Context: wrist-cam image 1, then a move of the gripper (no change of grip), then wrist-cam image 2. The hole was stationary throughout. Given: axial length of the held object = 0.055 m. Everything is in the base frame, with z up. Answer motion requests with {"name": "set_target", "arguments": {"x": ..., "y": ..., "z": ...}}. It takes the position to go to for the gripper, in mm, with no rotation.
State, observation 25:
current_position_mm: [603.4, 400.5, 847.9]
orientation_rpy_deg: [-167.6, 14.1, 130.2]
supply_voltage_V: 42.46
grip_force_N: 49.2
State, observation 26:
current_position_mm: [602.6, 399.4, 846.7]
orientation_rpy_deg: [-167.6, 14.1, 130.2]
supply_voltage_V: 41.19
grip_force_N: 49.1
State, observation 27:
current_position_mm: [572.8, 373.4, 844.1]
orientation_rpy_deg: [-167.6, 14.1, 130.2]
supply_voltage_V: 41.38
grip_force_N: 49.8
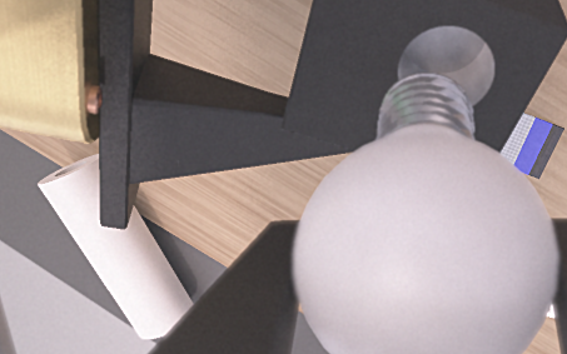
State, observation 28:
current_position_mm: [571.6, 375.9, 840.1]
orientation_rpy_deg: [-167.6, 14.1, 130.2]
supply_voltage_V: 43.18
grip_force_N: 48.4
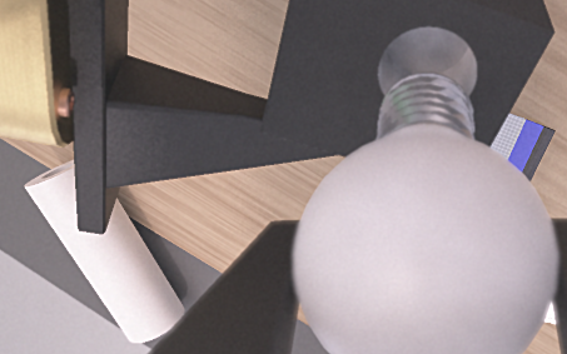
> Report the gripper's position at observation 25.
[603.4, 400.5, 847.9]

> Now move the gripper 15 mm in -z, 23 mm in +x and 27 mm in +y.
{"name": "set_target", "arguments": {"x": 594.6, "y": 402.9, "z": 825.1}}
